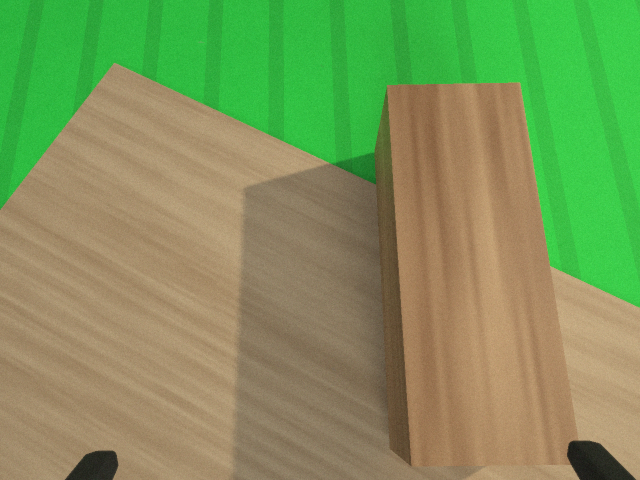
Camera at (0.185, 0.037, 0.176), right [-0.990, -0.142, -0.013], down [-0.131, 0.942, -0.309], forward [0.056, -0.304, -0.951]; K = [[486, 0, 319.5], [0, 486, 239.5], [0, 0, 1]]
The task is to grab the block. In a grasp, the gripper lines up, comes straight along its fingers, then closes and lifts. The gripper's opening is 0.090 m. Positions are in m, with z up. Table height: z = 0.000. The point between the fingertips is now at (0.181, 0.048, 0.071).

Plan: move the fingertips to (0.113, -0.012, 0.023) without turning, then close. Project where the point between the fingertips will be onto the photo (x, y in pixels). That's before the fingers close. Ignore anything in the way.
(568, 272)

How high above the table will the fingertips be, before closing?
0.023 m

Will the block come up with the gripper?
No

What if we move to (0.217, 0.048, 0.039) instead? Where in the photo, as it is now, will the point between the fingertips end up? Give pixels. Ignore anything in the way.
(200, 419)

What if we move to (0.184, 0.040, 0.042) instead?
(330, 410)
